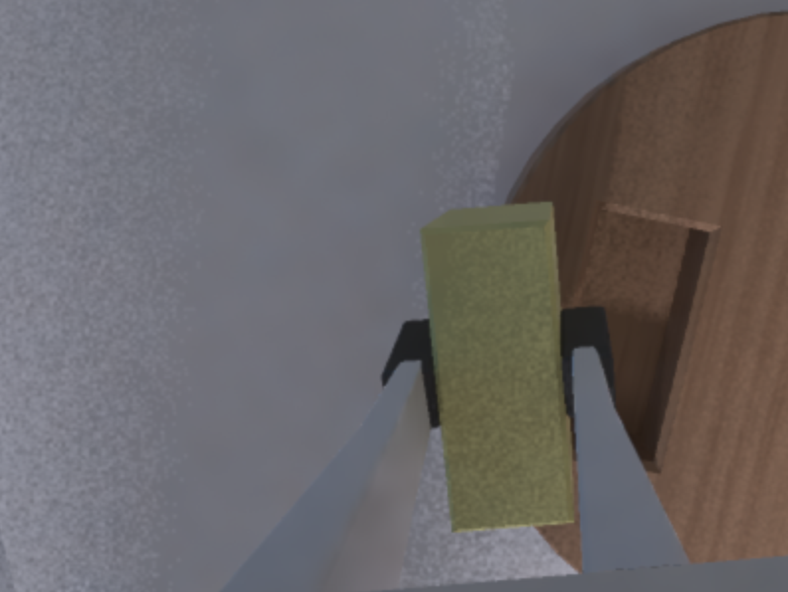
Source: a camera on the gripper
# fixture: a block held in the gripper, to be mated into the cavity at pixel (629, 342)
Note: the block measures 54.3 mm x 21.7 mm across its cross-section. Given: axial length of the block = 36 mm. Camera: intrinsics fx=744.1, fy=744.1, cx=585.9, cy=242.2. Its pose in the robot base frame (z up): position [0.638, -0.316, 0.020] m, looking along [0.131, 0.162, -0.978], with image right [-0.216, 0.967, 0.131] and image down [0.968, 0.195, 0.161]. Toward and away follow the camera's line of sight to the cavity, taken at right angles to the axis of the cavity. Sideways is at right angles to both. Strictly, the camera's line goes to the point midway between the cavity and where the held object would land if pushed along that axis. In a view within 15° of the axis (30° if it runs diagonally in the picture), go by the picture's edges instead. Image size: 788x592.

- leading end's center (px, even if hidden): [512, 328]
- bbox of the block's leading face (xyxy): [456, 205, 567, 445]
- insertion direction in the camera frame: [-0.13, -0.16, 0.98]
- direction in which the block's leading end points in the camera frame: [-0.03, -0.14, 0.99]
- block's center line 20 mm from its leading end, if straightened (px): [516, 356]
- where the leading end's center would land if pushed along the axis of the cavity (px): [511, 313]
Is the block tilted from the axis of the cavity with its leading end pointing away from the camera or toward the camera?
away
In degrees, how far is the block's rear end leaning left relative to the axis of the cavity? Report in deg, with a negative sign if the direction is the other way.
5
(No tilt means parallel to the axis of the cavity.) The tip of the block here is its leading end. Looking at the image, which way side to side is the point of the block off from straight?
Right
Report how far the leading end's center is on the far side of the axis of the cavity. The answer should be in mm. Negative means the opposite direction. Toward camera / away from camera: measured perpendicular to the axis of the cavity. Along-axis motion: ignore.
-17.9
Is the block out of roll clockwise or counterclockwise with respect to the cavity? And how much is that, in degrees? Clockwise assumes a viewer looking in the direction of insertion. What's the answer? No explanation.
17 degrees counterclockwise
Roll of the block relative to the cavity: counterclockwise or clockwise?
counterclockwise
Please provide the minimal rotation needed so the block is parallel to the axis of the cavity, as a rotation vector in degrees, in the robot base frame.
[-6, 0, 0]
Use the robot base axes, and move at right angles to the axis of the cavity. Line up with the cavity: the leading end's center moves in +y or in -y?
+y
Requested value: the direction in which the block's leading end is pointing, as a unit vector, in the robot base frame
[0.00, 0.10, -0.99]
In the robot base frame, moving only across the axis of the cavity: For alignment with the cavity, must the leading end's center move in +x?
yes
